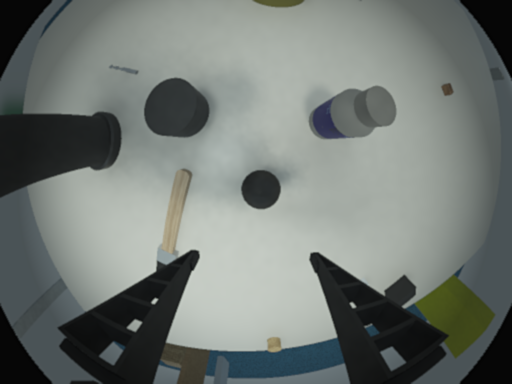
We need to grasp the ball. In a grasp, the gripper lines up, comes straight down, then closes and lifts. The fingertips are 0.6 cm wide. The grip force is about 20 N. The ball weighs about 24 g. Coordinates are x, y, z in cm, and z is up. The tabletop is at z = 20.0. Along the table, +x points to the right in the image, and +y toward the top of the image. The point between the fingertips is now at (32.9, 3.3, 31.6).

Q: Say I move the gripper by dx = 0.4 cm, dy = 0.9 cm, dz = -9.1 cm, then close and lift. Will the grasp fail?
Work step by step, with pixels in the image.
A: Open fingertips: (228, 197) and (291, 198)
Their height above the table: 2.5 cm
Way in: clear.
The fingers overlap it by 1.6 cm from their tips.
Width at the pads: 3.8 cm
Once gripped, the pads press on it about 20° from head-on.
Weight: about 24 g
Center of mass: (261, 189), 0.8 cm horizontally from the middle of where it's gripped
The pads can hold that.
Answer: No.

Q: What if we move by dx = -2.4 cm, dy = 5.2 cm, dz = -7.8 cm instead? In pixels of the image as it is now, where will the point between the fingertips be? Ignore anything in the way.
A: (230, 158)

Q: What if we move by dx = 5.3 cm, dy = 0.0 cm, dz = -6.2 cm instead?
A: (312, 216)

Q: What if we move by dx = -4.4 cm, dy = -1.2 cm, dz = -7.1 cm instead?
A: (211, 223)

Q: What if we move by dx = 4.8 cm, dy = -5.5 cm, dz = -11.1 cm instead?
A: (292, 240)

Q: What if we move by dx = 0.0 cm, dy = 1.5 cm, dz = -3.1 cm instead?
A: (255, 214)

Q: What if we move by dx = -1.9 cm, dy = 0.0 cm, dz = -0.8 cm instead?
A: (225, 249)

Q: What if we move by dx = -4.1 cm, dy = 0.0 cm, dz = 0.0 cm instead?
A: (189, 253)
